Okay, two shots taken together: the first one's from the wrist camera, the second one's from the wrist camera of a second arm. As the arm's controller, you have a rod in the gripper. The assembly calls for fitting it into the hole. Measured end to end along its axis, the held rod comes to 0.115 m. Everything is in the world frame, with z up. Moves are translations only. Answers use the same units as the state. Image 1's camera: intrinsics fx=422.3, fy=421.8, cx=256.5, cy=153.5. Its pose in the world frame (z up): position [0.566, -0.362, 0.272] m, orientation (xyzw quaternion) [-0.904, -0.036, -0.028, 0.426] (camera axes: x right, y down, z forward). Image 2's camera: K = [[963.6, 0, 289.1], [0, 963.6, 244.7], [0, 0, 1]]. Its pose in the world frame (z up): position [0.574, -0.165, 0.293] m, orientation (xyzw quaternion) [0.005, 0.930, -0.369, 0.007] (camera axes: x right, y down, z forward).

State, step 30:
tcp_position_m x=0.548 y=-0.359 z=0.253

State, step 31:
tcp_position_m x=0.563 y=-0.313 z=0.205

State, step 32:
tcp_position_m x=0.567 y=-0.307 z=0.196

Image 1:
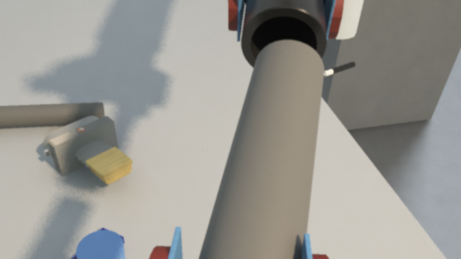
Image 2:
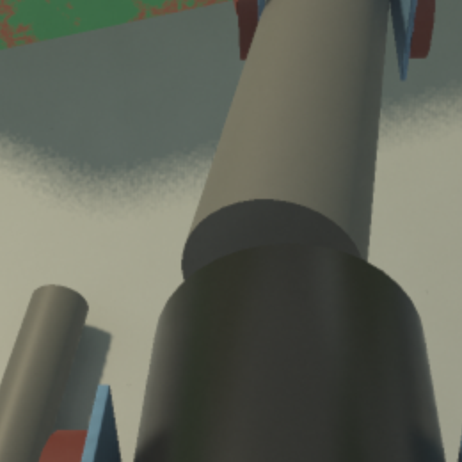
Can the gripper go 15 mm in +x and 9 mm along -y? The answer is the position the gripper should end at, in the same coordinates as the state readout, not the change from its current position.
x=0.582 y=-0.316 z=0.196
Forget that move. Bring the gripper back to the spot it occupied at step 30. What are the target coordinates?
x=0.548 y=-0.359 z=0.253
